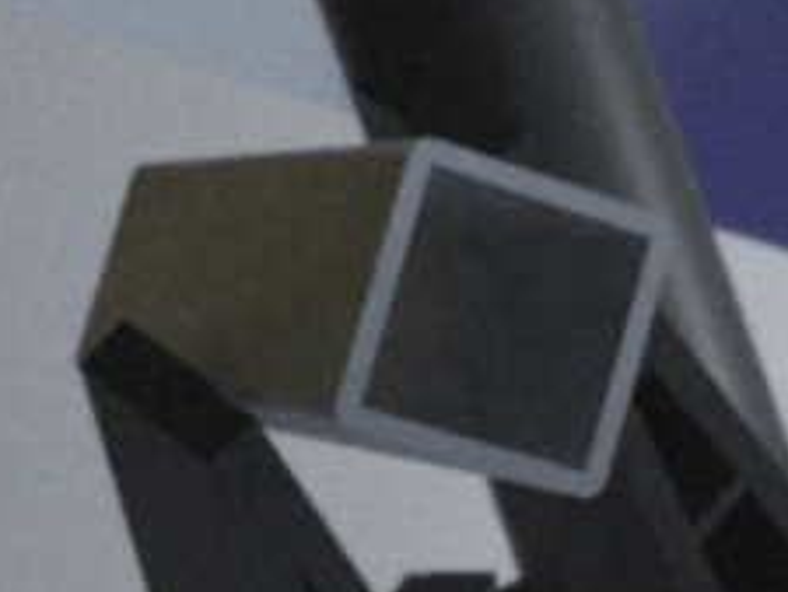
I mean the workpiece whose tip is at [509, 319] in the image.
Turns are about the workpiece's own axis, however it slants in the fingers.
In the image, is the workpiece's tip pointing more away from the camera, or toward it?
toward
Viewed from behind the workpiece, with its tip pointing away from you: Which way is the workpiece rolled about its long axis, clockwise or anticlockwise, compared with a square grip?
clockwise
